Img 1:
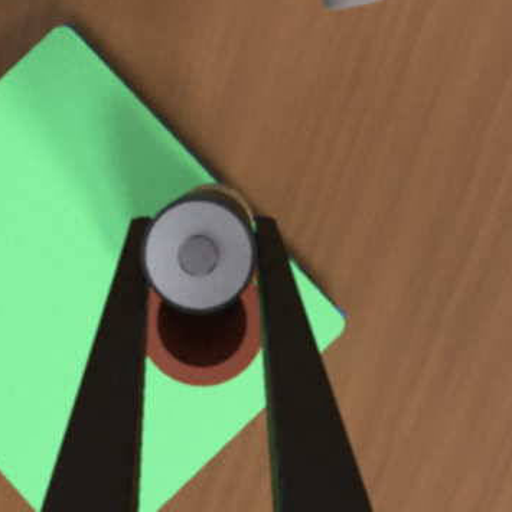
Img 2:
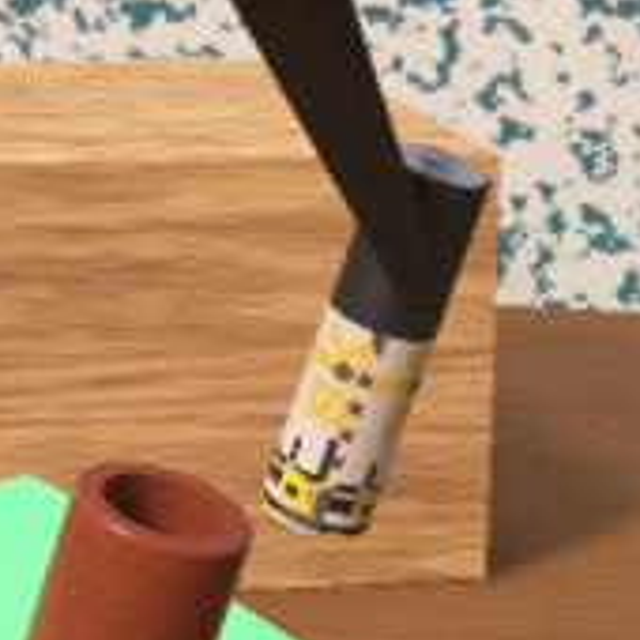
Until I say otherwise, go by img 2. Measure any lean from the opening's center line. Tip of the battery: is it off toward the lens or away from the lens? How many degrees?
Toward the lens, 3.0°
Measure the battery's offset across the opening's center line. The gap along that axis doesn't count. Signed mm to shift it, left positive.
18.2 mm
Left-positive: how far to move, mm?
18.2 mm
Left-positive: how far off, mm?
-18.2 mm
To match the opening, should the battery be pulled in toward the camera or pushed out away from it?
Pulled in
